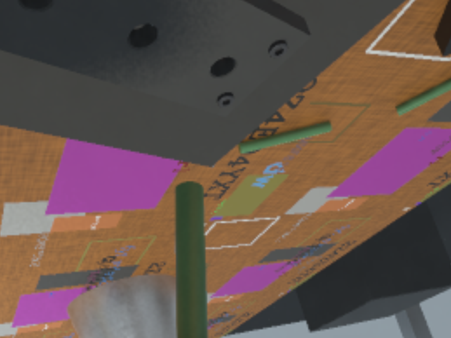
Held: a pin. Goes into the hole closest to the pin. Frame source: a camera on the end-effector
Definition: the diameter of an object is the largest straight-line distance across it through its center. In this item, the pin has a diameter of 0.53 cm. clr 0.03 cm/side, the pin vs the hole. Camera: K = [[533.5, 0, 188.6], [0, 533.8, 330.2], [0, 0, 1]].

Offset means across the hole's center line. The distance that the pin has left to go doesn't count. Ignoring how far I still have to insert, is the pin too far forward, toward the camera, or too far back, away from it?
It's too far back.
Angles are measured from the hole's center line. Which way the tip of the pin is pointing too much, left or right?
It points too much to the right.
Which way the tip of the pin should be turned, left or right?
It should be turned to the left.
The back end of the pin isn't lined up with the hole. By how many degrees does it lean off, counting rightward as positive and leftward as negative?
-14°
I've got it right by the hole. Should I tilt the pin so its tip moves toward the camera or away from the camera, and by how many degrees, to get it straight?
Tip toward the camera, 8°
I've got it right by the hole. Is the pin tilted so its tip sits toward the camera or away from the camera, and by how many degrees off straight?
Tip away from the camera, 8°
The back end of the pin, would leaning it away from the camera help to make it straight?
Yes
